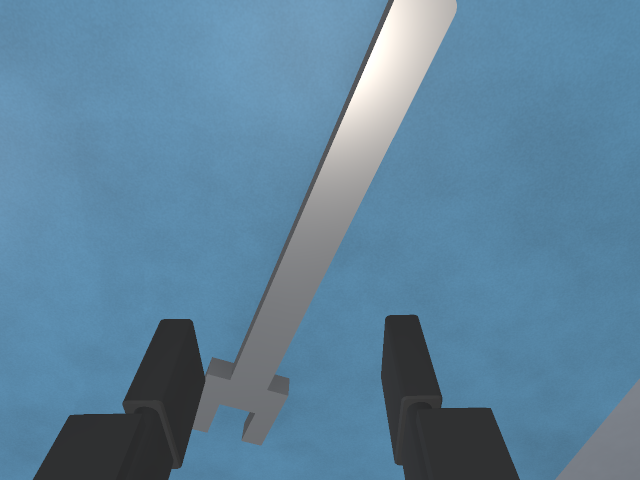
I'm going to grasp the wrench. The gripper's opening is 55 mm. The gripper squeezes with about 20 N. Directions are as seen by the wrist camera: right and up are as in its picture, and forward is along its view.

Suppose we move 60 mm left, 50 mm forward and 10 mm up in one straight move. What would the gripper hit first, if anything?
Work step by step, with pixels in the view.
Path of the gripper's tip: (291, 349) to (154, 296)
Height above the table: 35 mm to -13 mm
After 43 mm, a finger hits the wrench at (280, 288).
Answer: The wrench

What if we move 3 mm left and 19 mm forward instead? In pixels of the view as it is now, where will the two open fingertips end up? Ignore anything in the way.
(208, 337) and (367, 334)
